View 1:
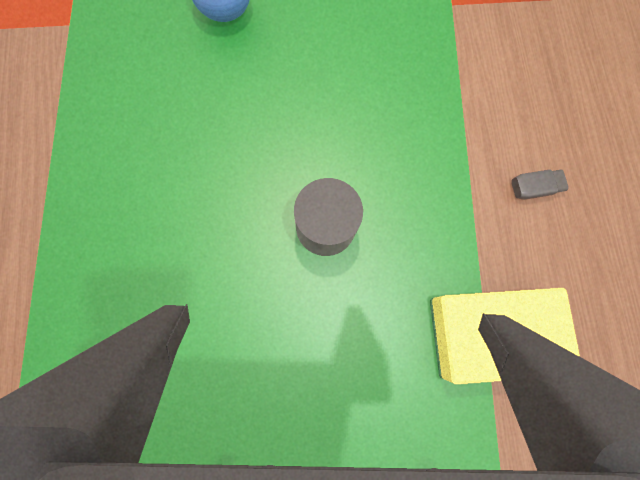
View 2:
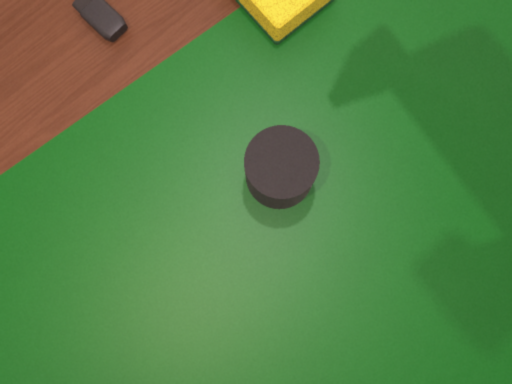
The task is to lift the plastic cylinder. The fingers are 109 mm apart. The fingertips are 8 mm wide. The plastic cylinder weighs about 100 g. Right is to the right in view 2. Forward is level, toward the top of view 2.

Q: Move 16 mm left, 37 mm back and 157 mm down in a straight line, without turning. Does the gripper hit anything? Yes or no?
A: No
